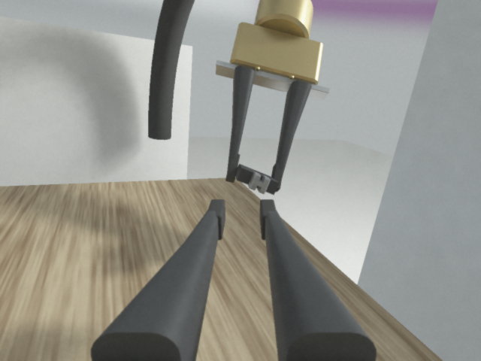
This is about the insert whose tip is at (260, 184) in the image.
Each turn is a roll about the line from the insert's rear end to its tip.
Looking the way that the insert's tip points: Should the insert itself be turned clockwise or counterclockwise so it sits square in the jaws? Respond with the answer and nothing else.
clockwise
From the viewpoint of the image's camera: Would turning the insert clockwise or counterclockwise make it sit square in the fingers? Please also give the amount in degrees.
10° counterclockwise
